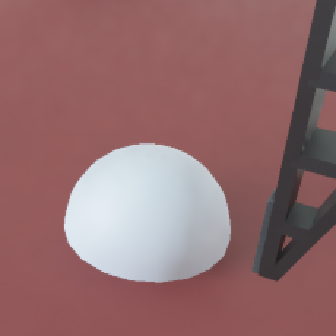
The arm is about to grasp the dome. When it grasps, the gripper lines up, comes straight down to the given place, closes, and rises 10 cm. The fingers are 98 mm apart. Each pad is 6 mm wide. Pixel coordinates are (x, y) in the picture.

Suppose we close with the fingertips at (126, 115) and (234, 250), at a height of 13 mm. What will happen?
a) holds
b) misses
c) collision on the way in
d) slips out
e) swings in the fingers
d
